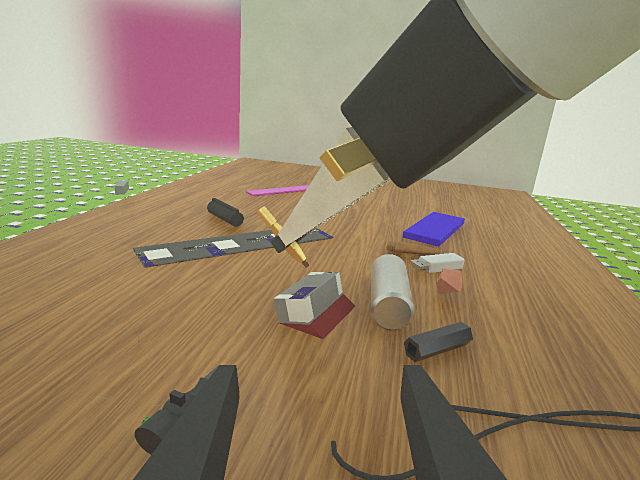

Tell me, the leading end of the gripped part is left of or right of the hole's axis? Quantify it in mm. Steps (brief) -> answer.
Tip at (307, 266), hole at (318, 274)
Gap along the axis ≈ 6.0 mm
Pushed straight in, it lands at (309, 274)
Its miss has a component of 8.8 px left
Scale that way ≈ 1.45 px/mm
Offset = 8.8 / 1.45 = 6.1 mm
=> 6.1 mm left
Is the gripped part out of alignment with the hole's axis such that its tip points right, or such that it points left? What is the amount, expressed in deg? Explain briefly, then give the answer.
Tip at (307, 266)
50 mm back along its center line: (261, 210)
If it were straight, that would be at (294, 195)
The difference has a component of 36.3 px left
At about 1.48 px/mm, that's 36.3 / 1.48 = 24.5 mm
Its rear end leans asin(24.5 / 50) = 29° that way, so its tip points right
=> 29° right
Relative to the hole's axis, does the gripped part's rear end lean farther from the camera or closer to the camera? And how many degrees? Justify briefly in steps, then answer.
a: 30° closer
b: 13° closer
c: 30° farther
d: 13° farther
If it were straight, the gripped part would be seen about 74° from end-on
It's seen about 87° from end-on
Its rear end leans 87 - 74 = 13° farther from the camera, so its tip points closer to the camera
=> d
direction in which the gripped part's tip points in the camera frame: [0.64, 0.77, 0.02]
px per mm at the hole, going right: 1.5
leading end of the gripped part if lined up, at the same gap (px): (316, 266)
